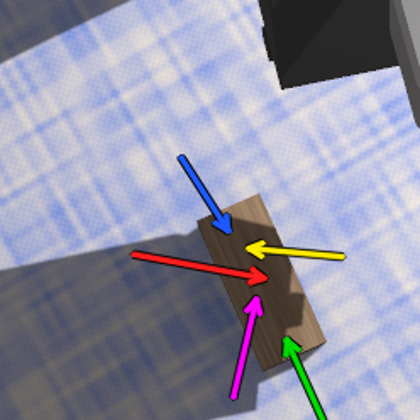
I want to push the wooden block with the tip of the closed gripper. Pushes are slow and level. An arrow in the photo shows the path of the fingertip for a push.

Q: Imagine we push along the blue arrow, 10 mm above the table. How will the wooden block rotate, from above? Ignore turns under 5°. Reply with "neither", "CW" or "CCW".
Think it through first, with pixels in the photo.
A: The push goes from (181, 157) to (228, 230).
In the photo, it goes mostly down.
The center of mass is at (261, 282).
The push's line passes through the center of mass.
Pushing down, through the center of mass, slides it with almost no turn.
Answer: neither
